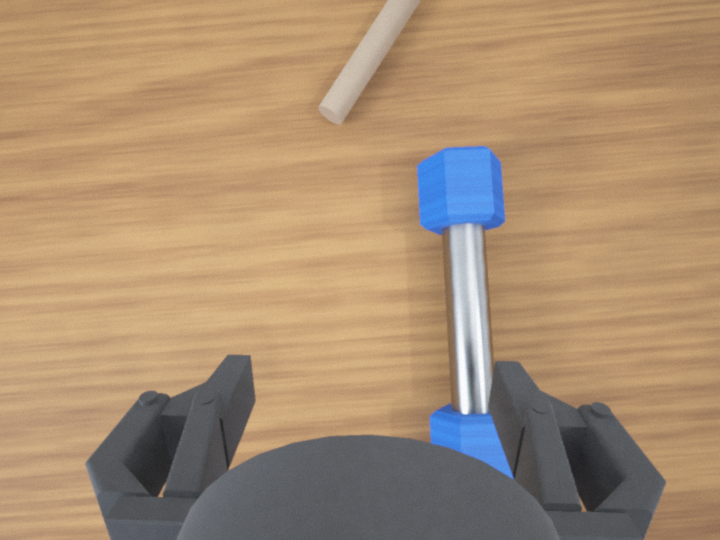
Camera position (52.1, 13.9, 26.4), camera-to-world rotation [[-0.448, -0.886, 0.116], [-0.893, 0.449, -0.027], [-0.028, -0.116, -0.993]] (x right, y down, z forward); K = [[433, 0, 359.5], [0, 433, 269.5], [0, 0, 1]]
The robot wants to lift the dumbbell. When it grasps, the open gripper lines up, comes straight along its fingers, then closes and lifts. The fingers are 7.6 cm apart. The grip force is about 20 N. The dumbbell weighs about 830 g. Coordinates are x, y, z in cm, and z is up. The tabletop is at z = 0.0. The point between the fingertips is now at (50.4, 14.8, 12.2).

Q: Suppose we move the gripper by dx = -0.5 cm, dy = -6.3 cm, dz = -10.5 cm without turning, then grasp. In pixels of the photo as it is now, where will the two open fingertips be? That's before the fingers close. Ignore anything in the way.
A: (408, 312) and (544, 314)

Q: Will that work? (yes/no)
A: yes

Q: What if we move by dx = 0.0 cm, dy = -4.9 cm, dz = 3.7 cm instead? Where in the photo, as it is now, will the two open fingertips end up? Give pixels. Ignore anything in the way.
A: (394, 307) and (717, 313)

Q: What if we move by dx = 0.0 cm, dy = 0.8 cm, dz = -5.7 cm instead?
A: (271, 370) and (440, 374)

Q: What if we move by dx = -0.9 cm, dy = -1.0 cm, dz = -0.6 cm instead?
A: (297, 387) and (527, 393)
